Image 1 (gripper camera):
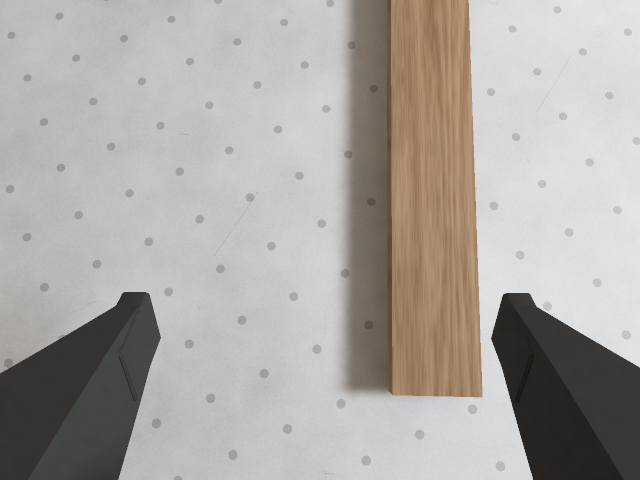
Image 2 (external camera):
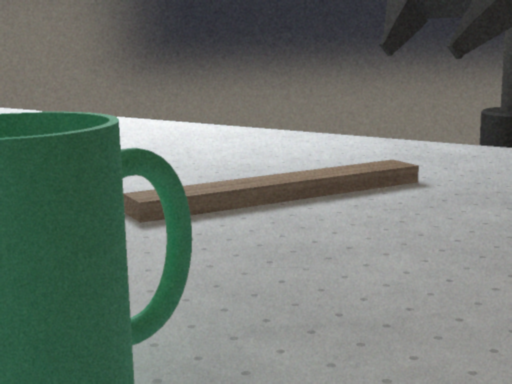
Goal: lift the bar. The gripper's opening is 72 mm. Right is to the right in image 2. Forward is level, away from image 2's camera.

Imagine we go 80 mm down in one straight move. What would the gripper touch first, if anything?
Nothing
